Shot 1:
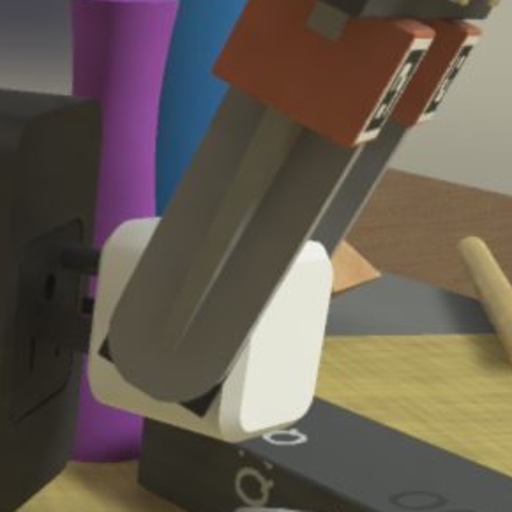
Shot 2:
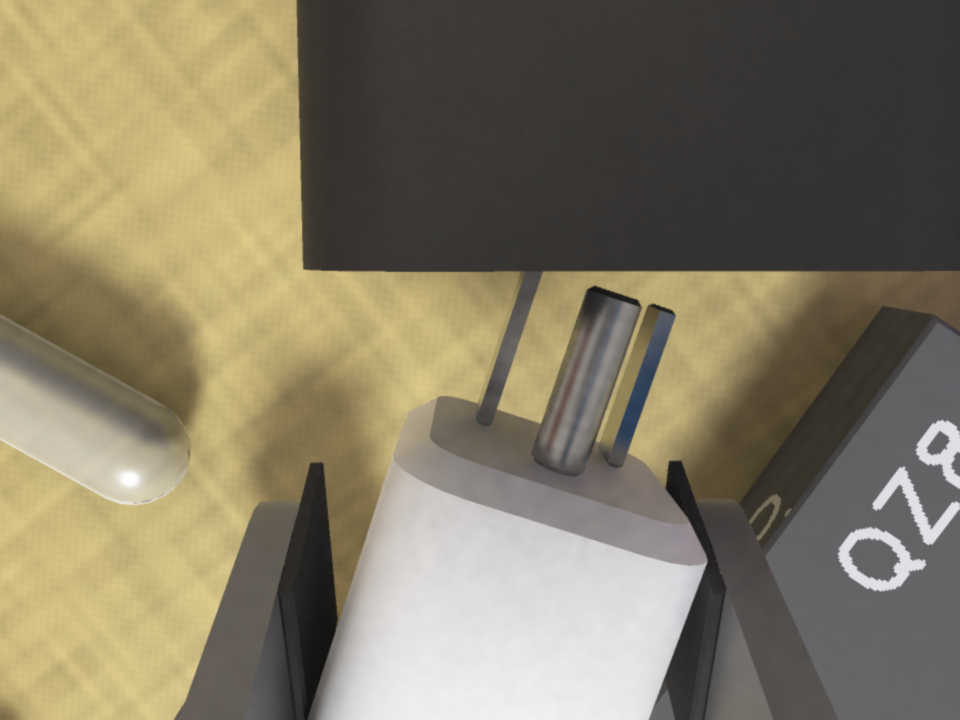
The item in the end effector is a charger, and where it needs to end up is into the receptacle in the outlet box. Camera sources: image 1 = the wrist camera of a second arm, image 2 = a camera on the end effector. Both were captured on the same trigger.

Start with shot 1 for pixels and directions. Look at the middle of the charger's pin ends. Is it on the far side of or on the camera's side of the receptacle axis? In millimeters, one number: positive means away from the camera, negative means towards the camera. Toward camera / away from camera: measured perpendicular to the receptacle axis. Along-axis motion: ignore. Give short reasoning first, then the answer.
Shot 1: tip at [63, 288], receptacle at [47, 319]
Shot 2: tip at [606, 288], receptacle at [598, 260]
Let g be the gap along the axis, d the offset away from shot 1's camera, and s the offset downward in shot 1
s ≈ -5.8 mm
In shot 1 it looks 1.8 mm out along the axis: 0.94 g + 0.33 d = 1.8
In shot 2 it looks 0.7 mm across the axis (right is positive): 0.94 d - 0.33 s = 0.7
Solving: g = 2.4 mm, d = -1.3 mm
Answer: -1.3
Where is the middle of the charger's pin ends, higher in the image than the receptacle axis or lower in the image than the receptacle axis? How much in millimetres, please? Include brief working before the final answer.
Tip at [63, 288], receptacle at [47, 319]
Gap along the axis ≈ 2.3 mm
Pushed straight in, it lands at [50, 286]
Its miss has a component of 32.8 px up in the image
Scale that way ≈ 5.67 px/mm
Offset = 32.8 / 5.67 = 5.8 mm
Answer: higher, 5.8 mm
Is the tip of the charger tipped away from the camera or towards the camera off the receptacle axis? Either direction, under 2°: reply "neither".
away
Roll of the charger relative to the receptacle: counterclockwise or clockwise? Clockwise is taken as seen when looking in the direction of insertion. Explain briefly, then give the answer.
Across its tip, its midline runs from [57, 333] to [68, 242]
Matched to the receptacle, that would run from [59, 333] to [66, 242]
So it's rolled about 4° clockwise
Answer: clockwise
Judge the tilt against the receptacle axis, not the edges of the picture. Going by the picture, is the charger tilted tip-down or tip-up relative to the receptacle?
tip-up
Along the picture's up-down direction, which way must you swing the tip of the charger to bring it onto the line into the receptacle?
Downward
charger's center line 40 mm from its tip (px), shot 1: [256, 337]
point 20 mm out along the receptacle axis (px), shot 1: [155, 337]
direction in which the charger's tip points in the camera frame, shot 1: [-0.71, -0.27, 0.65]
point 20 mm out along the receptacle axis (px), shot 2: [595, 469]
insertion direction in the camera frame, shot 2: [0.00, -0.99, -0.12]
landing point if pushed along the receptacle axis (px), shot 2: [606, 261]
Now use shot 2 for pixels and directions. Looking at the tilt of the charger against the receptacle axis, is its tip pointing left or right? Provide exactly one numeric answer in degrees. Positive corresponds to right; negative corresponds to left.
18
